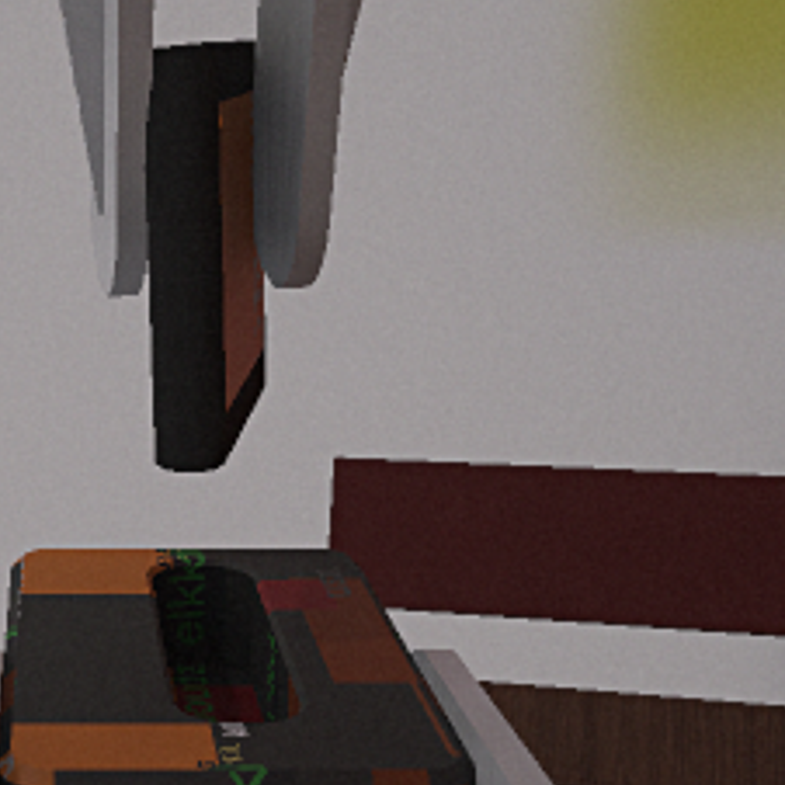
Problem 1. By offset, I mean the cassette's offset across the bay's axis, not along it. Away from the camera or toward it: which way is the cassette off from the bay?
away
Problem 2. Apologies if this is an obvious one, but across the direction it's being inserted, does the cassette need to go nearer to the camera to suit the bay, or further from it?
nearer
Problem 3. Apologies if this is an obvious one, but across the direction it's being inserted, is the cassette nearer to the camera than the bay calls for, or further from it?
further
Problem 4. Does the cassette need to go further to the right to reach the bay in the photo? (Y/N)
Y
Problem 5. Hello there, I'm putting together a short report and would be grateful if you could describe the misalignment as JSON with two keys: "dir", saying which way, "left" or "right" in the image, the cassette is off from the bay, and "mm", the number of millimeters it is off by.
{"dir": "left", "mm": 0.9}
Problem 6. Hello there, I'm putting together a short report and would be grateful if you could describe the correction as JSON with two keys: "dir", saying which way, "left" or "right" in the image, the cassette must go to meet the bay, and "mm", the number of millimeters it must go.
{"dir": "right", "mm": 0.9}
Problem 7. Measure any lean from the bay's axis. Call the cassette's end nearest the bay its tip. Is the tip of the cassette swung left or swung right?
It's swung right.
